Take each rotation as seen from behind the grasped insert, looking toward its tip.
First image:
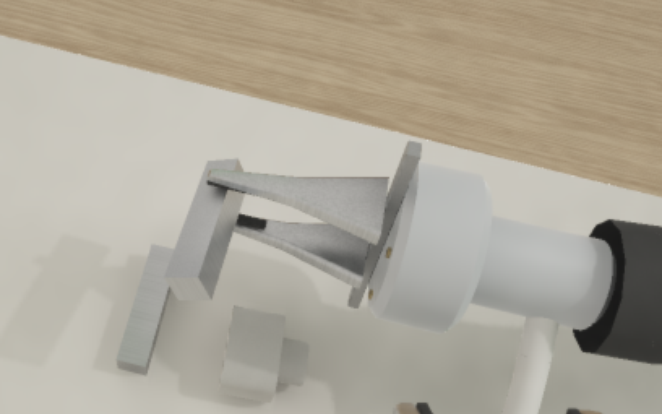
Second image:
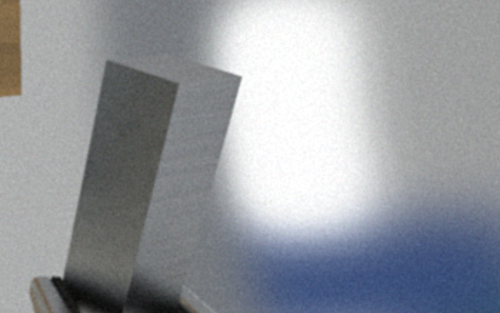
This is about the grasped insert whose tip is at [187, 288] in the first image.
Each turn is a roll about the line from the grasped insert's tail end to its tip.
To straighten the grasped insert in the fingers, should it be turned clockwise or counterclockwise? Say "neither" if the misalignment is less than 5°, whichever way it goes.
counterclockwise
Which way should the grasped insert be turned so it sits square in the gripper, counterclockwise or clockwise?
counterclockwise
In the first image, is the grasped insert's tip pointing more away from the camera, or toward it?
toward
